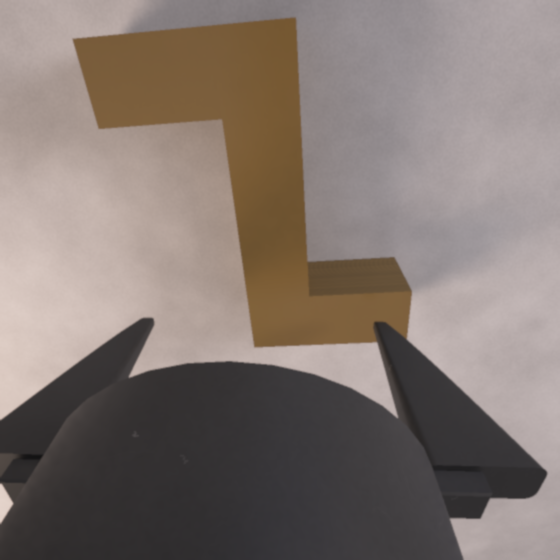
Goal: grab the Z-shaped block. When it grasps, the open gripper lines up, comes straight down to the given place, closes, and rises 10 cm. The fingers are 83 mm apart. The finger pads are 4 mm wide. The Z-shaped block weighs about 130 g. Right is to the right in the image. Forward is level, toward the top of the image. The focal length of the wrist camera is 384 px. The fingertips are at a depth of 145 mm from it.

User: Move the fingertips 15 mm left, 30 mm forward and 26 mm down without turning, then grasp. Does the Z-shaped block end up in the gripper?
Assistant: Yes

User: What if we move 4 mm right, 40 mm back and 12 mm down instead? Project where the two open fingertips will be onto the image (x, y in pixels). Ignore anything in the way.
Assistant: [185, 376] and [367, 380]

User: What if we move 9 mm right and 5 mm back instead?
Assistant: [179, 331] and [396, 335]
